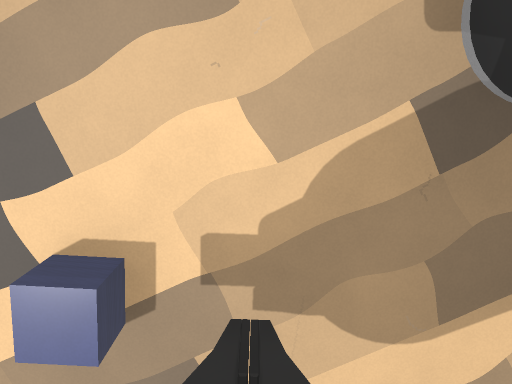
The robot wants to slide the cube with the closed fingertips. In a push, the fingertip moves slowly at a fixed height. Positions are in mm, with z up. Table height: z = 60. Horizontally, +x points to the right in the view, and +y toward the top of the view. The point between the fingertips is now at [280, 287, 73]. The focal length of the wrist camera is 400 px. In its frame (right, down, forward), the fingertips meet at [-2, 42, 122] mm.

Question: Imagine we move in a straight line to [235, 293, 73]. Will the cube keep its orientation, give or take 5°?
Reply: Yes.

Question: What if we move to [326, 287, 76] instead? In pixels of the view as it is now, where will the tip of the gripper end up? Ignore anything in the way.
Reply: [404, 334]
